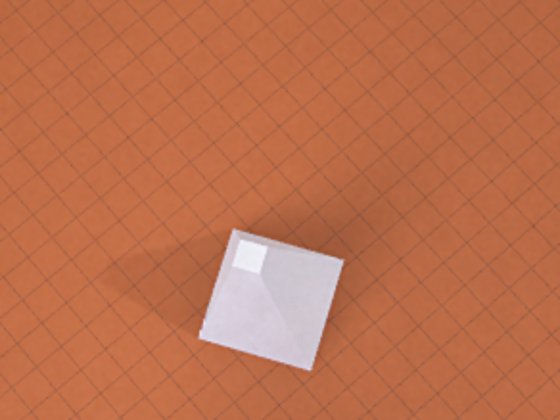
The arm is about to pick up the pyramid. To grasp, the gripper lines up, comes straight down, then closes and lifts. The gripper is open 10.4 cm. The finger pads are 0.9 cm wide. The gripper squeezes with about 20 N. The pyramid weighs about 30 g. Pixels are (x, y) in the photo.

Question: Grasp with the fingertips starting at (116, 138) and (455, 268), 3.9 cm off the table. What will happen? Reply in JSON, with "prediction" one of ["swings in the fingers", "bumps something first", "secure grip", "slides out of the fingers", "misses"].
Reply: {"prediction": "misses"}
